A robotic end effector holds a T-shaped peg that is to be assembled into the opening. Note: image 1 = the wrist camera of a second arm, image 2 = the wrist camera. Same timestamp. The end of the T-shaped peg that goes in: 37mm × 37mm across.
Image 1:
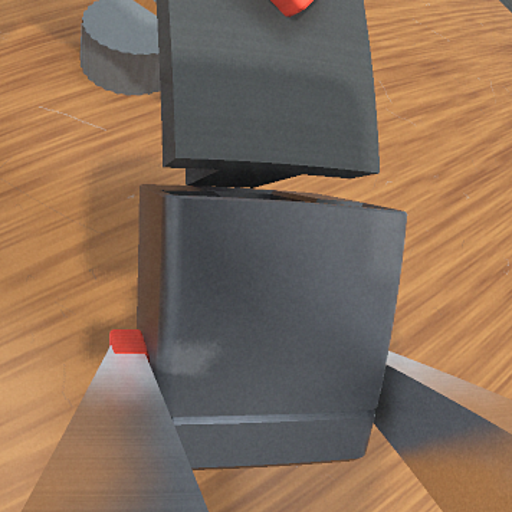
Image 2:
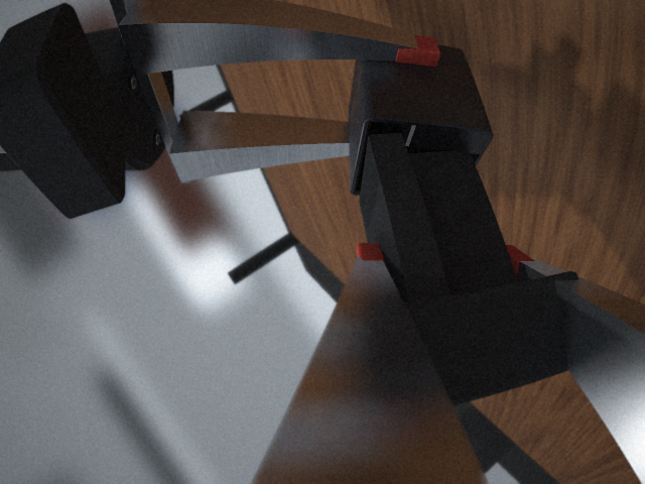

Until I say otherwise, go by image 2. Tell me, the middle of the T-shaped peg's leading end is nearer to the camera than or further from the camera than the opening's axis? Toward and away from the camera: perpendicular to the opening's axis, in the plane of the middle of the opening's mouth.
Nearer
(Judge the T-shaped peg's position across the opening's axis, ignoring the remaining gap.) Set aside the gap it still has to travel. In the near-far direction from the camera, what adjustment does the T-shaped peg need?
Move it farther from the camera.
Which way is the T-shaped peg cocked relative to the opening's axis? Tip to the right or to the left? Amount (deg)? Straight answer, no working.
Left, 9°
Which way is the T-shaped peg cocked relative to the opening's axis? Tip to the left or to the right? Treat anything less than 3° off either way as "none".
Left
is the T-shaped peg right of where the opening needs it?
no
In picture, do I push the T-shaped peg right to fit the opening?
Yes
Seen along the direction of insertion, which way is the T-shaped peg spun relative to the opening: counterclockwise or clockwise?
It's spun counterclockwise.
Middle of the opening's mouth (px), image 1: x=259, y=193
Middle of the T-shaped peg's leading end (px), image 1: x=247, y=177
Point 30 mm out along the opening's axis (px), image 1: x=261, y=46
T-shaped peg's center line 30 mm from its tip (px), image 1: x=240, y=34
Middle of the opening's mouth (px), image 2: x=416, y=166
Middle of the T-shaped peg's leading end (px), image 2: x=414, y=167
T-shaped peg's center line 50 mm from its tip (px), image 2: x=454, y=304
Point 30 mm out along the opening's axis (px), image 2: x=425, y=241
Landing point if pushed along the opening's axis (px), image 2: x=413, y=160
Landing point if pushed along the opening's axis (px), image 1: x=247, y=192
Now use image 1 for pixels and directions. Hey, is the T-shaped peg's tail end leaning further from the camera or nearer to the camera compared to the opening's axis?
Further
